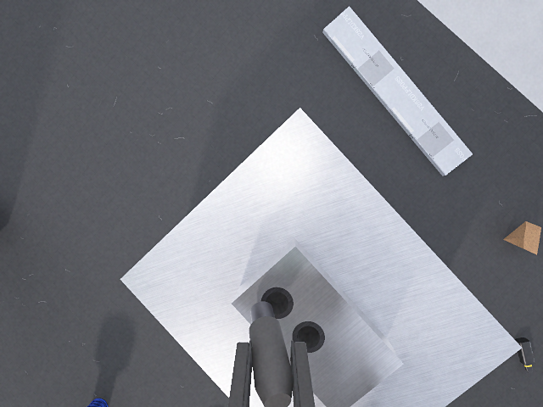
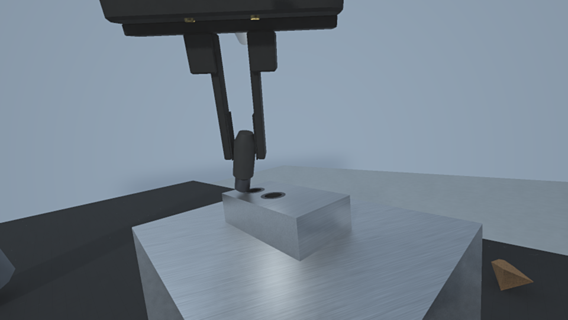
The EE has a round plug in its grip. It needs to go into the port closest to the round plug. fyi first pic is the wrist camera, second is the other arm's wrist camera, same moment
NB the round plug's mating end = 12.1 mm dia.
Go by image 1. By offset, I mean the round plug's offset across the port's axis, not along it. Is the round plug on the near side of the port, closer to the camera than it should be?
No
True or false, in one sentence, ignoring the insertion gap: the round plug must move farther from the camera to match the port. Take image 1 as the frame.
False, it must not move farther from the camera.
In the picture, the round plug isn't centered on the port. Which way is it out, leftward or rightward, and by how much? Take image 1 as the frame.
Leftward, 8.2 mm
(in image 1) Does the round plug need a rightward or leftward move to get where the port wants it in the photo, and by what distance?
Rightward, 8.2 mm
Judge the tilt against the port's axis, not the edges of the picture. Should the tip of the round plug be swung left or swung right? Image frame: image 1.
It should be swung right.
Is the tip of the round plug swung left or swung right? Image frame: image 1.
It's swung left.
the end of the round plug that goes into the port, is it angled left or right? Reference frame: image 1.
left
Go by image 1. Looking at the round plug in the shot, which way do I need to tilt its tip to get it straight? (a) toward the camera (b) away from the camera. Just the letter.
b
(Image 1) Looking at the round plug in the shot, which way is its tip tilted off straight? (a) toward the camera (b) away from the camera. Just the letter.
a
